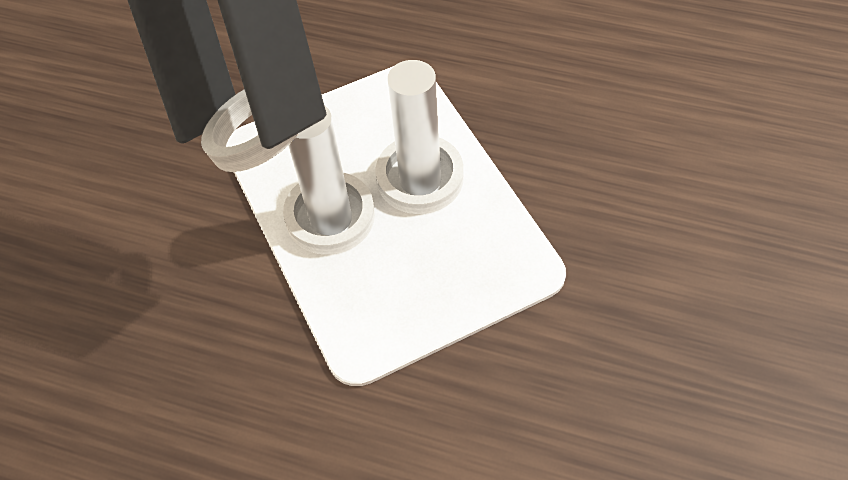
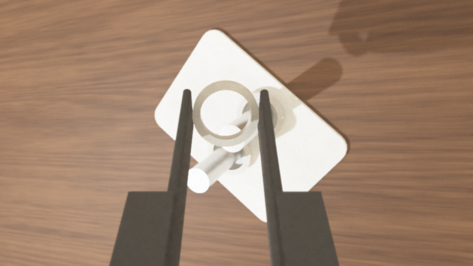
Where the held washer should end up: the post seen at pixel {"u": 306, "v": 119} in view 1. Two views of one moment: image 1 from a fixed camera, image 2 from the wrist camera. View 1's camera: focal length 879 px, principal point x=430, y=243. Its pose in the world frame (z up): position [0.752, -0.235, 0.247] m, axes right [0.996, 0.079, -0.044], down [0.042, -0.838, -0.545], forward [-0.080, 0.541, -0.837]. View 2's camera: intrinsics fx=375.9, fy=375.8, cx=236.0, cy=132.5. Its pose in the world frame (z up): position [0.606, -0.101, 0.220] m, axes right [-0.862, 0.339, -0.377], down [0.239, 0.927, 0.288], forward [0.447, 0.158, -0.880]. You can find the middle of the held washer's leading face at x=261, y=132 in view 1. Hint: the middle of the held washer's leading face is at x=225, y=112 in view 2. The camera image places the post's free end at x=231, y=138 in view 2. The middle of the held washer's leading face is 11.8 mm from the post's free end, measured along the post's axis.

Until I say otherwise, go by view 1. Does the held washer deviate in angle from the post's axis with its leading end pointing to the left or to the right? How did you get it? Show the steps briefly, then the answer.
Leading end at x=261, y=132
10 mm back along its center line: x=240, y=105
If it were straight, that would be at x=253, y=107
The difference has a component of 12.0 px to the left
At about 3.84 px/mm, that's 12.0 / 3.84 = 3.1 mm
Its tail end leans asin(3.1 / 10) = 18° that way, so its leading end points to the right
Final answer: right

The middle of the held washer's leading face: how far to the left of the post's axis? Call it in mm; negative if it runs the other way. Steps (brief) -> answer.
Leading end at x=261, y=132, post at x=306, y=119
Gap along the axis ≈ 11.8 mm
Pushed straight on, it lands at x=269, y=159
Its miss has a component of 46.2 px to the left
Scale that way ≈ 3.51 px/mm
Offset = 46.2 / 3.51 = 13.2 mm
Final answer: 13.2

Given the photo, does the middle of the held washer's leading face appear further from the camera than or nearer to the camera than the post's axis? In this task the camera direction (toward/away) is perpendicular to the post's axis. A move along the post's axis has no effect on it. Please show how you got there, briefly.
View 1: leading end at x=261, y=132, post at x=306, y=119
View 2: leading end at x=225, y=112, post at x=231, y=138
Let g be the gap along the axis, d the offset away from view 1's camera, and s the offset to the right in view 1
s ≈ -13.2 mm
In view 1 it looks -0.7 mm out along the axis: 0.67 g + 0.74 d + 0.03 s = -0.7
In view 2 it looks -11.5 mm across the axis (down is positive): 1.0 d + 0.02 s = -11.5
Solving: g = 12.0 mm, d = -11.2 mm
Final answer: nearer

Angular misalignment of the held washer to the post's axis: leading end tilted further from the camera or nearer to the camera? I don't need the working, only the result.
nearer
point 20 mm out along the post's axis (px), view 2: x=214, y=151
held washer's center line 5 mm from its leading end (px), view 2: x=225, y=114
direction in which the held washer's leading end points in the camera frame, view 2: [-0.05, -0.31, 0.95]
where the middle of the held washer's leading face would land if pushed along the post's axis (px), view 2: x=235, y=106

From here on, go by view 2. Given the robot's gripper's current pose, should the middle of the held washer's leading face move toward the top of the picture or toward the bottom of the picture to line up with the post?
down

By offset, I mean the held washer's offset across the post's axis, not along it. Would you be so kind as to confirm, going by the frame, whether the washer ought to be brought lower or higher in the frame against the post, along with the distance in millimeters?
Lower, 17.2 mm
